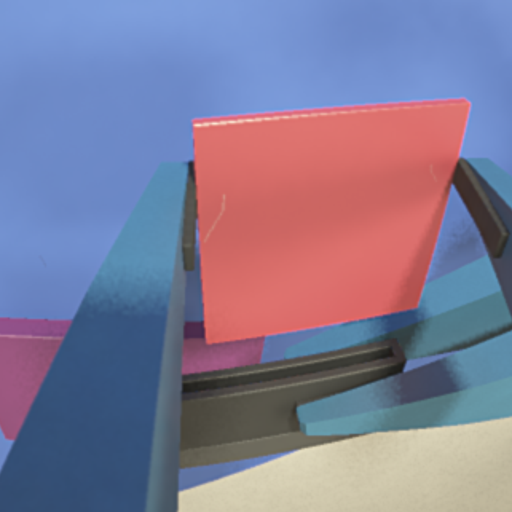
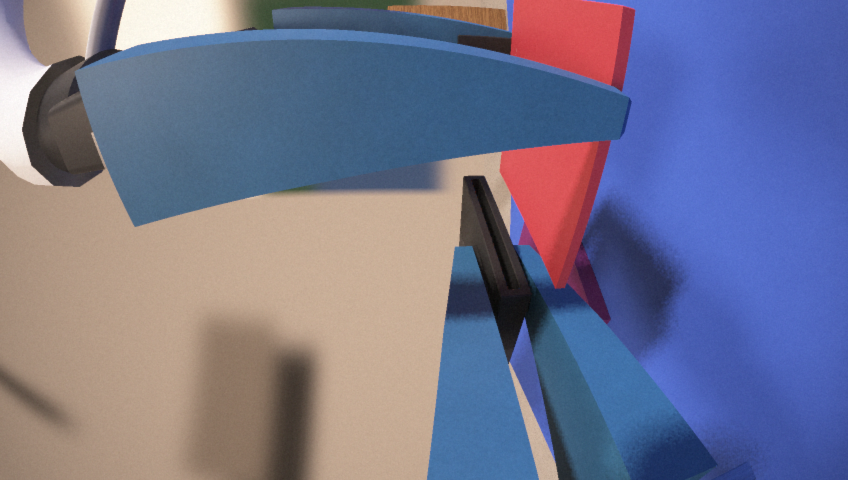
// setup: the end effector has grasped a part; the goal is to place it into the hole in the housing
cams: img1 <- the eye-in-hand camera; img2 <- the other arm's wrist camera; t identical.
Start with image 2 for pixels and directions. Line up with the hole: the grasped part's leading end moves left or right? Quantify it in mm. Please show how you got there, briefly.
Leading end at (526, 217), hole at (491, 222)
Gap along the axis ≈ 8.8 mm
Pushed straight in, it lands at (522, 238)
Its miss has a component of 32.9 px right
Scale that way ≈ 2.78 px/mm
Offset = 32.9 / 2.78 = 11.8 mm
Answer: 11.8 mm left
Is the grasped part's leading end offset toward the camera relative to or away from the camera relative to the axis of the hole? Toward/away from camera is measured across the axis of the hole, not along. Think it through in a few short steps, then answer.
Image 2: leading end at (526, 217), hole at (491, 222)
Image 1: leading end at (316, 323), hole at (289, 371)
Let g be the gap along the axis, d the offset away from image 2's camera, and s the offset to the right in image 2
s ≈ 11.9 mm
In image 2 it looks 3.2 mm out along the axis: 0.81 g + 0.58 d - 0.03 s = 3.2
In image 1 it looks 6.3 mm across the axis (right is positive): -1.0 d + 0.02 s = 6.3
Solving: g = 8.7 mm, d = -6.1 mm
Answer: Toward
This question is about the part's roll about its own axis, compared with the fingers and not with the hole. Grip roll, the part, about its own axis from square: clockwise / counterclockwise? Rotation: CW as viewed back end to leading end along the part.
Counterclockwise
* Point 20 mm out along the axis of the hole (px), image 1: (293, 327)
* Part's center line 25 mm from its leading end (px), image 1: (324, 261)
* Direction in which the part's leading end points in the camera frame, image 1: [0.00, 0.83, 0.55]
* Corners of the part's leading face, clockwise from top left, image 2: (499, 171), (505, 171), (564, 288), (555, 289)
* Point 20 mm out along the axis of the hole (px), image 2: (497, 174)
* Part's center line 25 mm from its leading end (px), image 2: (538, 149)
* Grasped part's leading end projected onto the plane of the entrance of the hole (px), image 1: (313, 342)
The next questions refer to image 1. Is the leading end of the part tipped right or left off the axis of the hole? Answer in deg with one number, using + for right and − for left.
0
